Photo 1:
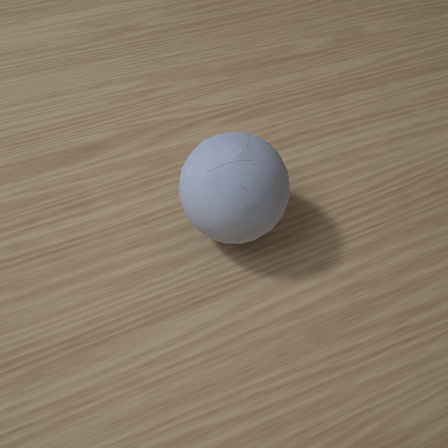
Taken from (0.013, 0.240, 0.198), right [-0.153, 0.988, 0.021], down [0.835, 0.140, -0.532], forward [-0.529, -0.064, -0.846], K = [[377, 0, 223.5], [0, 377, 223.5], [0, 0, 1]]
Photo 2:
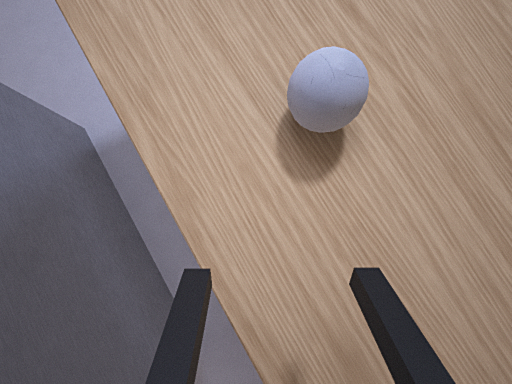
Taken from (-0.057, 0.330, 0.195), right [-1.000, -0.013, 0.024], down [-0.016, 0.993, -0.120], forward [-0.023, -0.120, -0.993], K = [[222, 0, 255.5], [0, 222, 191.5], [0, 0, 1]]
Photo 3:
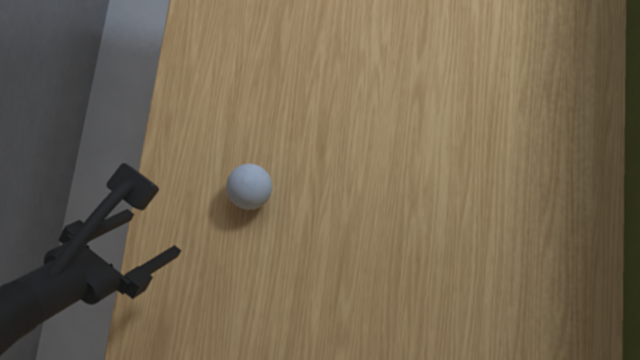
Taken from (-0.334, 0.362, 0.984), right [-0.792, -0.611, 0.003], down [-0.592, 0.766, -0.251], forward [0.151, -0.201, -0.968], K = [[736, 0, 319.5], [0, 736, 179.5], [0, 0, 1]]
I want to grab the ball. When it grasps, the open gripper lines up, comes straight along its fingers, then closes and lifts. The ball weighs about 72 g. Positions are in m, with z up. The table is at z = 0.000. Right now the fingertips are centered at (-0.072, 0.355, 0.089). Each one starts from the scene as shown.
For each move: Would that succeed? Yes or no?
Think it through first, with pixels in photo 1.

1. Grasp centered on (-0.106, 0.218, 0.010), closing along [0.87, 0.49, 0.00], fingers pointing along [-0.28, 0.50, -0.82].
Open fingertips: (193, 179) and (229, 266)
Their height above the table: 0.010 m
Way in: clear.
The fingers overlap it by 0.032 m from their tips.
They meet a corner or a slope.
That's too steep for friction to hold.
Answer: No

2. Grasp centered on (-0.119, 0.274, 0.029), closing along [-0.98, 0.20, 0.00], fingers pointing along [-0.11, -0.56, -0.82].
Open fingertips: (299, 242) and (324, 155)
Their height above the table: 0.029 m
Way in: clear.
Between the pads: nothing. They close 0.011 m to the side of it.
Answer: No
